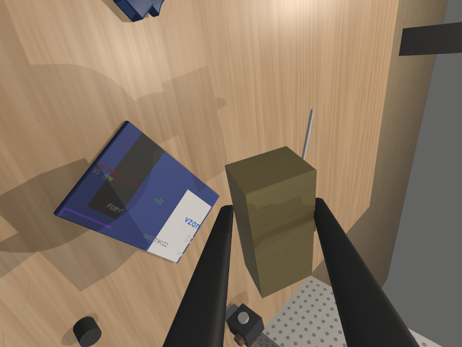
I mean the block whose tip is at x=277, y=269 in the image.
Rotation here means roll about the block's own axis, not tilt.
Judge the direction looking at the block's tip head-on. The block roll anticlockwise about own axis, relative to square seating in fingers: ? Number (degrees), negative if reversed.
-23
